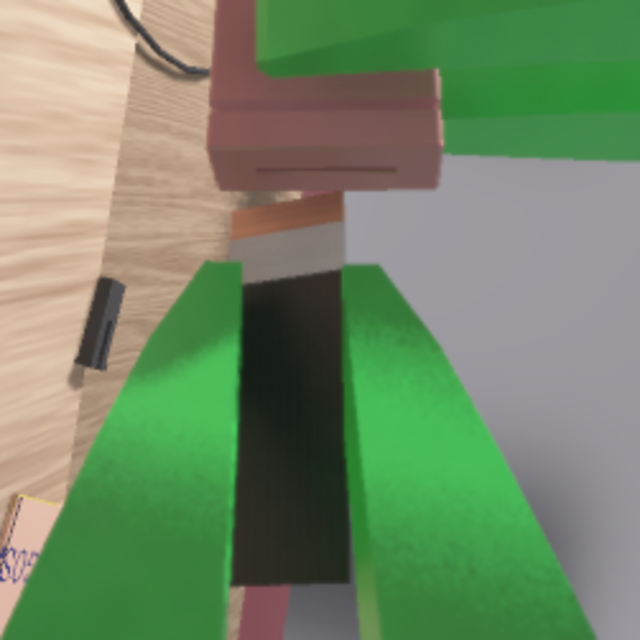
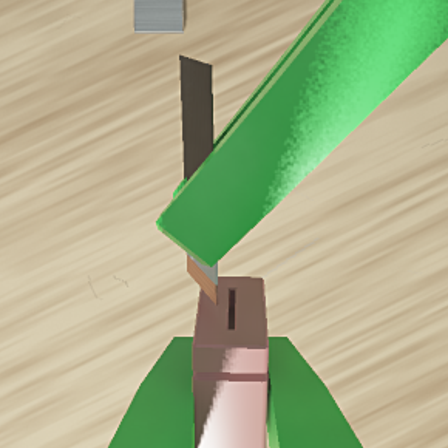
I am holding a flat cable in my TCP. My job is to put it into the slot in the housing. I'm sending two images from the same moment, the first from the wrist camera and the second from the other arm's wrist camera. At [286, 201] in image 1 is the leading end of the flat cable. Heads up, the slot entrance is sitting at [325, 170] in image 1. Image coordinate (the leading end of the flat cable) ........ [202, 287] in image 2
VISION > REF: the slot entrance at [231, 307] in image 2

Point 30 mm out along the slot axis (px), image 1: [324, 422]
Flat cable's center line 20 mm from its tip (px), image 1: [284, 360]
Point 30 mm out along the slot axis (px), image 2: [233, 151]
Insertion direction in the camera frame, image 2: [0.00, 0.96, 0.27]
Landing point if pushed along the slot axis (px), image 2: [202, 294]
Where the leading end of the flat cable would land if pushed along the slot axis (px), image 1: [286, 190]
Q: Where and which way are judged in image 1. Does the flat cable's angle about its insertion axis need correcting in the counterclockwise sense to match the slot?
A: No.
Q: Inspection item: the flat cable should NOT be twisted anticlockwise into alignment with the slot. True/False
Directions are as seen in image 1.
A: True
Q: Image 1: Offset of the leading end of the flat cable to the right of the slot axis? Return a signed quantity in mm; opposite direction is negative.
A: -4.8
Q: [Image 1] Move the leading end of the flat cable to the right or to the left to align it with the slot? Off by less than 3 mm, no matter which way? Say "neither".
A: Right
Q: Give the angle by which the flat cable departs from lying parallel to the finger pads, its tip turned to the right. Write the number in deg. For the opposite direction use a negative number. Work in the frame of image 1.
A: 0
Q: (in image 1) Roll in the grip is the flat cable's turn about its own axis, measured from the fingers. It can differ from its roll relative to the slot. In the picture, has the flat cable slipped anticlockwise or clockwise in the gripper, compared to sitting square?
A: anticlockwise
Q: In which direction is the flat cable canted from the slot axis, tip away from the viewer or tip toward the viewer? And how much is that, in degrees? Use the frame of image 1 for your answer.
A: 1° toward
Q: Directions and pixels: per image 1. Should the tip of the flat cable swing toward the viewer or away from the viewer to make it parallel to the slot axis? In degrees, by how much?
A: 1° away
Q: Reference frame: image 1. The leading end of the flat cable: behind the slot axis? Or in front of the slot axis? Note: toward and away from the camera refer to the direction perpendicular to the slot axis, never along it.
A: Behind
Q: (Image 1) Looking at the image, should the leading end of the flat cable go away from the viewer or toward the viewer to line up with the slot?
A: Toward
